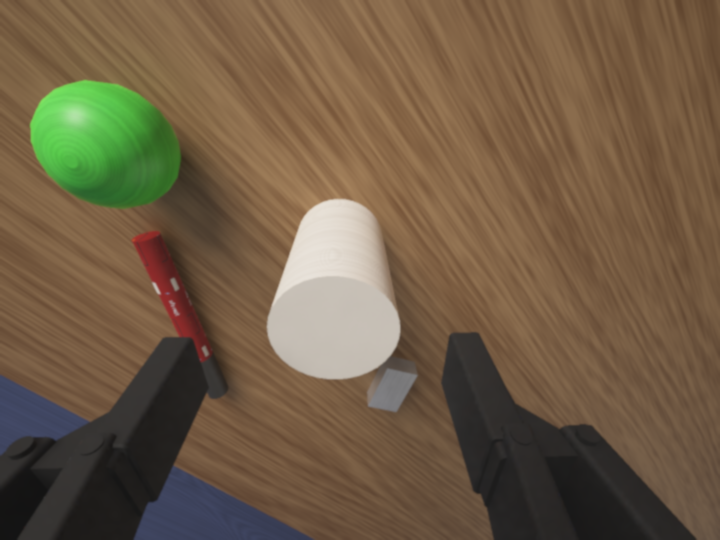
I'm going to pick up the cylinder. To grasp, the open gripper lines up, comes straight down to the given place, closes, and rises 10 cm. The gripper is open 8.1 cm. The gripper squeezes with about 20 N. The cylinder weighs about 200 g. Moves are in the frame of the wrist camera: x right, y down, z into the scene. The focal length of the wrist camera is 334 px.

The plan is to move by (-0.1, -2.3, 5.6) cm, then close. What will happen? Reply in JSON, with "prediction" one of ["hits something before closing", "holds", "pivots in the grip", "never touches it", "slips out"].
{"prediction": "holds"}

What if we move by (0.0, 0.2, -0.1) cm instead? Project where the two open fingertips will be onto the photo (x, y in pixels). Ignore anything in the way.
(200, 369) and (445, 365)

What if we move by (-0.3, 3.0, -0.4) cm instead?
(185, 461) and (438, 455)
